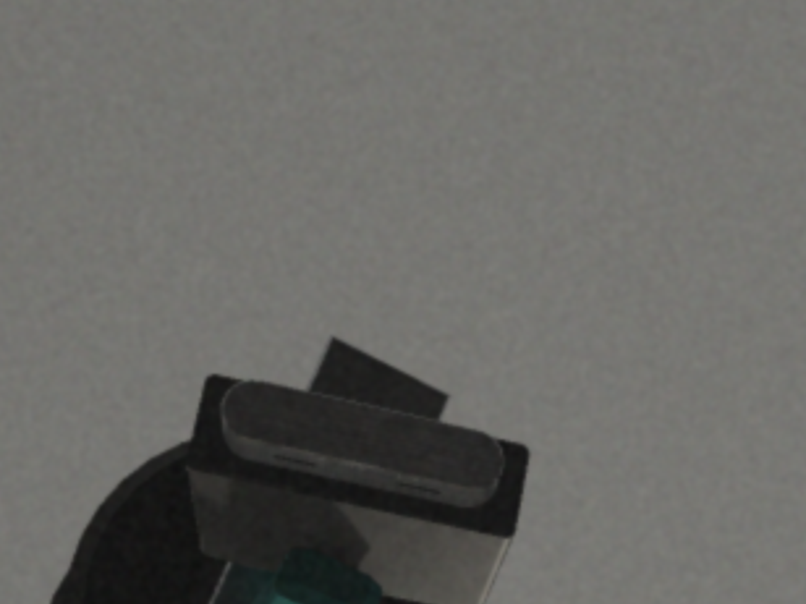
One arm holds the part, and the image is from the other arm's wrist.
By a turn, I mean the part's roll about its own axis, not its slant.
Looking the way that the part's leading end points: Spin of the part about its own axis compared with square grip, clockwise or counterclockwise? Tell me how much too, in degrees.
11° clockwise
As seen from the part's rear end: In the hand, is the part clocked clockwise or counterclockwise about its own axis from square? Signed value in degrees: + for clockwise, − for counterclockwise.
11
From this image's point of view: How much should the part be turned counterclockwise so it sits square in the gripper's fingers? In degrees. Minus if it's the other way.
-11
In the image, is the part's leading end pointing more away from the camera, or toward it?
Toward
